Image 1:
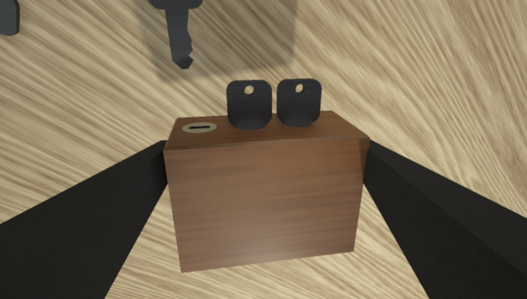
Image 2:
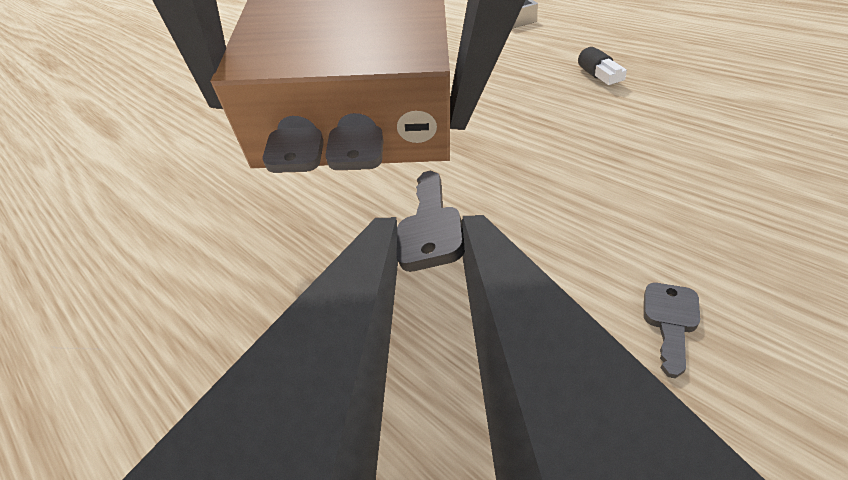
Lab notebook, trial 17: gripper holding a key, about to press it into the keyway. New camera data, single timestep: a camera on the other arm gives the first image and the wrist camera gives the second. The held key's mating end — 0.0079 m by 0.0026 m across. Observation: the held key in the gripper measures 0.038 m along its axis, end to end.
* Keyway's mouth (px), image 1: (199, 127)
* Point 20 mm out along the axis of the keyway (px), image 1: (194, 77)

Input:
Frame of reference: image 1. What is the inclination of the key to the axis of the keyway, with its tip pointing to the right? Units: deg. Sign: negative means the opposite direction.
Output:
1

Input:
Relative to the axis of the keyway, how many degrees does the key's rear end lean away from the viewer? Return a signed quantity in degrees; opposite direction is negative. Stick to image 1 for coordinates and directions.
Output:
-8

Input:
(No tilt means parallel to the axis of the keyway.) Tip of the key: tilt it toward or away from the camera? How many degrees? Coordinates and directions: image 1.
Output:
Toward, 8°
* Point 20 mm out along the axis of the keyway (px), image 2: (416, 167)
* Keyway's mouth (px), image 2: (416, 127)

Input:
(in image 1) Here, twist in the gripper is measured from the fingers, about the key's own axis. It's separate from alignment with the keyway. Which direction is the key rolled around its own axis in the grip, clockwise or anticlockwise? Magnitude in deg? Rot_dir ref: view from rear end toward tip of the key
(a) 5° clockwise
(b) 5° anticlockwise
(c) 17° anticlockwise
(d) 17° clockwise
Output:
c
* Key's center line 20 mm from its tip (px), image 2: (429, 215)
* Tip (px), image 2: (427, 174)
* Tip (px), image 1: (184, 68)
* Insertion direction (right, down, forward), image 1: [0.00, 0.92, 0.39]

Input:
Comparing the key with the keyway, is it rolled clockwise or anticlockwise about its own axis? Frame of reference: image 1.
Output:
Anticlockwise
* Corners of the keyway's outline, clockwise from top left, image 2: (404, 124), (428, 123), (429, 130), (405, 131)
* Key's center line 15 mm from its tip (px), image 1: (179, 25)
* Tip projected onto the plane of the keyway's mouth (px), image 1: (190, 128)
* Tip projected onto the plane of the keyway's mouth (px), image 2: (426, 126)
